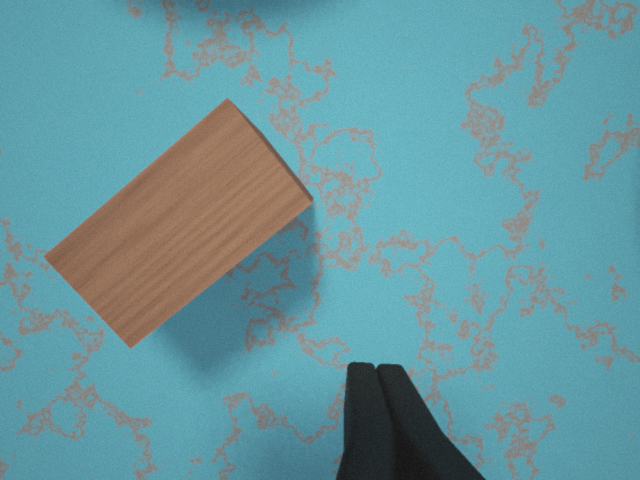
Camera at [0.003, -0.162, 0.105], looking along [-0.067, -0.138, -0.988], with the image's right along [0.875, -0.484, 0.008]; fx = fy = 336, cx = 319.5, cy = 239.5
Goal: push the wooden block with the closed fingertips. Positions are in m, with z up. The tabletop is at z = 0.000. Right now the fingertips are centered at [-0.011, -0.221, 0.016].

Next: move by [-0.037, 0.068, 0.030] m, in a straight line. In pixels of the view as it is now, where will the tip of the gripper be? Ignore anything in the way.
[46, 280]

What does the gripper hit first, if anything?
The wooden block
